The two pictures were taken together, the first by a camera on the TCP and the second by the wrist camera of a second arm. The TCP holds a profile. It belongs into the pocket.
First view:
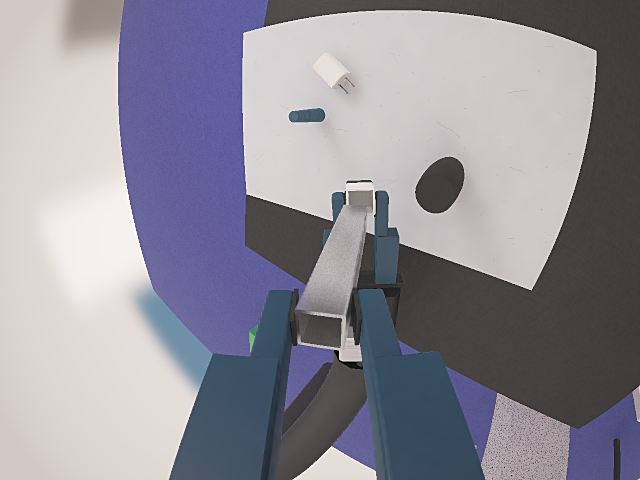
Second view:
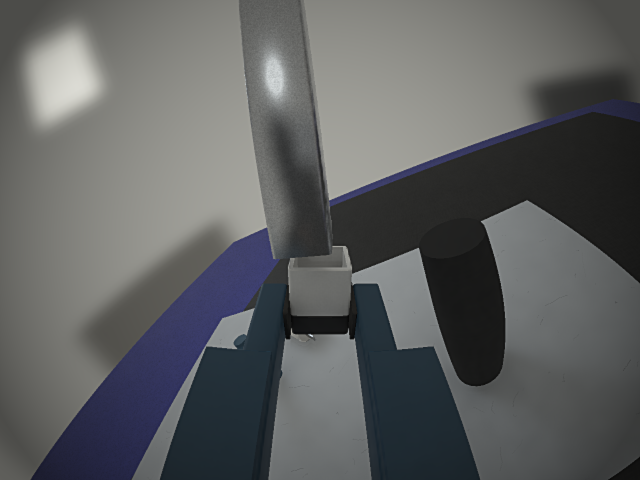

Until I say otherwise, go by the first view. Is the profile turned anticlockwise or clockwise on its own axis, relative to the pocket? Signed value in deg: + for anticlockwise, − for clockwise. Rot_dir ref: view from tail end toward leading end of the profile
-4
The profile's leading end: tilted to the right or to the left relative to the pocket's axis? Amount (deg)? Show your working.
Leading end at (355, 217)
50 mm back along its center line: (347, 243)
If it were straight, that would be at (356, 243)
The difference has a component of 9.1 px to the left
At about 1.55 px/mm, that's 9.1 / 1.55 = 5.9 mm
Its tail end leans asin(5.9 / 50) = 7° that way, so its leading end points to the right
Answer: 7° right
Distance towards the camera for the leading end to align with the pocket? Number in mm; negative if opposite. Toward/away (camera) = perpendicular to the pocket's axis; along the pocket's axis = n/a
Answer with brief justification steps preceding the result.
The first view: leading end at (355, 217), pocket at (360, 202)
The second view: leading end at (305, 245), pocket at (319, 256)
Let g be the gap along the axis, d the offset away from the first view's camera, and s the offset to the right in the first view
s ≈ -6.0 mm
In the first view it looks 11.2 mm out along the axis: 0.3 g + 0.95 d + 0.04 s = 11.2
In the second view it looks 3.8 mm out along the axis: 0.91 g - 0.41 d + 0.02 s = 3.8
Solving: g = 8.5 mm, d = 9.4 mm
Answer: 9.4
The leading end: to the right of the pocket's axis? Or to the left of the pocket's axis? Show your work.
Leading end at (355, 217), pocket at (360, 202)
Gap along the axis ≈ 8.5 mm
Pushed straight in, it lands at (354, 213)
Its miss has a component of 7.1 px to the left
Scale that way ≈ 1.19 px/mm
Offset = 7.1 / 1.19 = 6.0 mm
Answer: Left
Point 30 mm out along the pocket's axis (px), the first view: (362, 214)
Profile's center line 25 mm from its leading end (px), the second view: (295, 177)
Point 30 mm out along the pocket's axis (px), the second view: (319, 182)
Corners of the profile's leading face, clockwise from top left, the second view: (283, 238), (332, 234), (332, 254), (272, 259)
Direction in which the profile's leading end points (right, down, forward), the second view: [0.12, 0.93, 0.34]
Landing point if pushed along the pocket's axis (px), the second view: (305, 266)
